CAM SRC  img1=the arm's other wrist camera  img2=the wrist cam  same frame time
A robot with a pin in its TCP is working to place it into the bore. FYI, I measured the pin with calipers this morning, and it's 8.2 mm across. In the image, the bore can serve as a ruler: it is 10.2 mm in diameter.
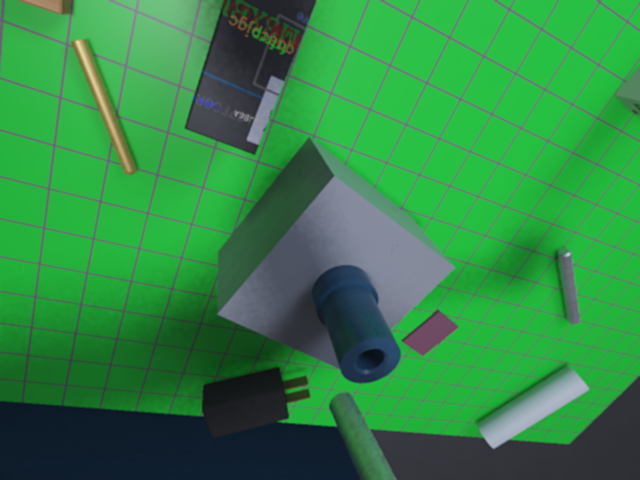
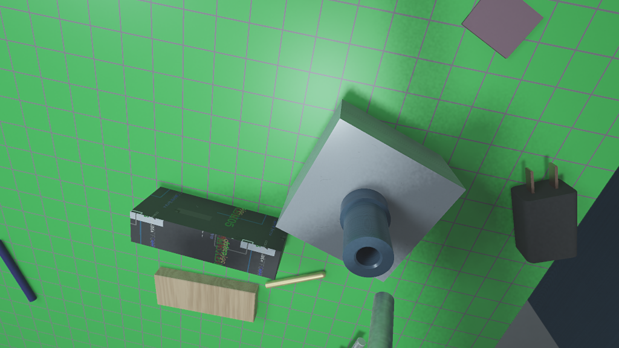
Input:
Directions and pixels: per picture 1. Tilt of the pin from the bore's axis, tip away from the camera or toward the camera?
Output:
Away

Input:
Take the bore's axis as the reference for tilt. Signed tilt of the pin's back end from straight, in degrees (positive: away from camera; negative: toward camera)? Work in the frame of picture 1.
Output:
-6°

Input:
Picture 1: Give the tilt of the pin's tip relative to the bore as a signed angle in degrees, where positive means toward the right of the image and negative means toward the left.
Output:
-8°

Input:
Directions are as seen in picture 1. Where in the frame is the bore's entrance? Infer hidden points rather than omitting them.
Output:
x=371, y=361

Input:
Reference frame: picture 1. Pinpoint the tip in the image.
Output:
x=340, y=400

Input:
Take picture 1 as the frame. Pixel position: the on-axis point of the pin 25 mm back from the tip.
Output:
x=373, y=469

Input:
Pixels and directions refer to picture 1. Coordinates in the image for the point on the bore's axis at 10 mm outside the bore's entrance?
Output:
x=380, y=385

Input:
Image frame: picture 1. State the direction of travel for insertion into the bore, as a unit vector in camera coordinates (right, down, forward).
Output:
[-0.21, -0.51, 0.84]

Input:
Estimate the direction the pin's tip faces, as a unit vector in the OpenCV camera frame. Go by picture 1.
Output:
[-0.30, -0.37, 0.88]

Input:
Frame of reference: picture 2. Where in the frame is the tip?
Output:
x=384, y=298

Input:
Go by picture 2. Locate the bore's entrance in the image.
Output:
x=368, y=257

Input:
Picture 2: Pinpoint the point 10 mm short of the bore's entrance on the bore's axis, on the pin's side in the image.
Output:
x=369, y=274

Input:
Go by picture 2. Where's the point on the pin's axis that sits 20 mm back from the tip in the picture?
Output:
x=380, y=337

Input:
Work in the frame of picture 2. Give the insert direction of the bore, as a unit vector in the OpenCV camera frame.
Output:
[0.12, -0.41, 0.90]

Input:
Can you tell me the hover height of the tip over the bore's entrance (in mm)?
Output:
9.6 mm

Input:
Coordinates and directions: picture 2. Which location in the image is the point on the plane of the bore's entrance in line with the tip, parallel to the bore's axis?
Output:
x=381, y=280

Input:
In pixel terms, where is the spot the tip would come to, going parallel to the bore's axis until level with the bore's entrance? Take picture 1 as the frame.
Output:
x=332, y=376
